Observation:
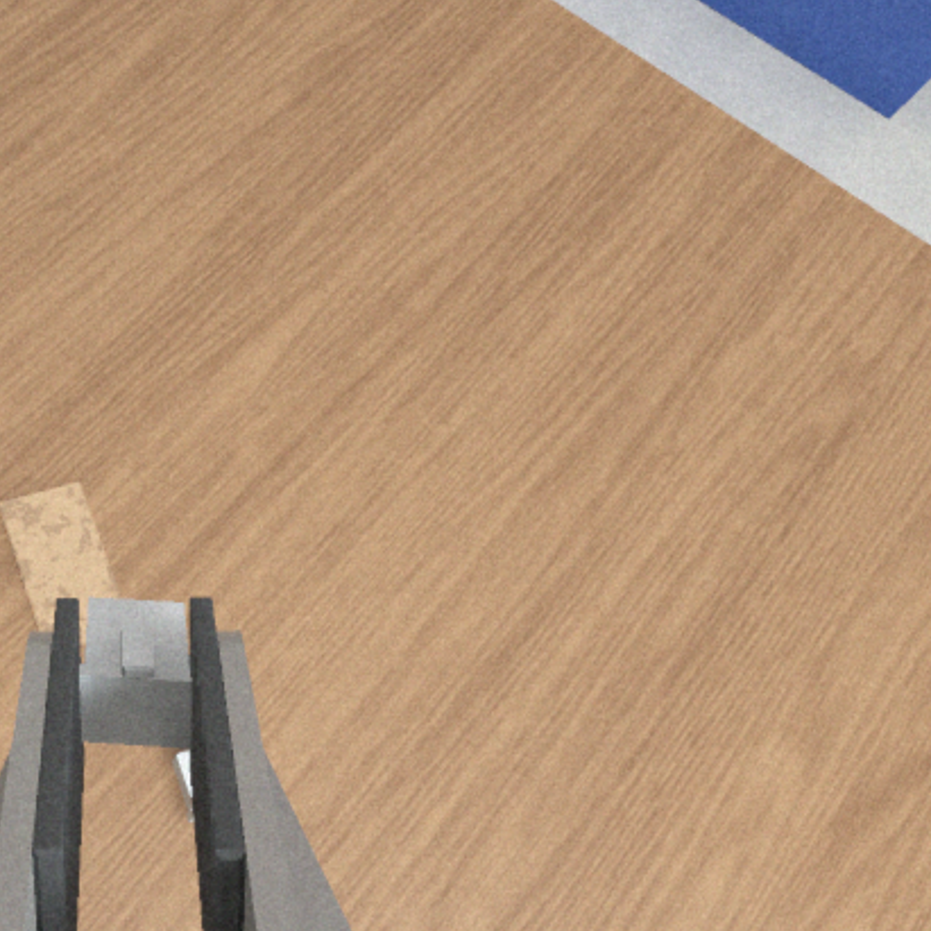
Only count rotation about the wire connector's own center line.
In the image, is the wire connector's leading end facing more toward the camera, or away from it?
away
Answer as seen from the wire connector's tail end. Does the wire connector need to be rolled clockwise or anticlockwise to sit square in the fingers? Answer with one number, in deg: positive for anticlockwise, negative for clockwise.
4
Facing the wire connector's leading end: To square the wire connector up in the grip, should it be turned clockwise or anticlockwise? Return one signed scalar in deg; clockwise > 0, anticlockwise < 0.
4
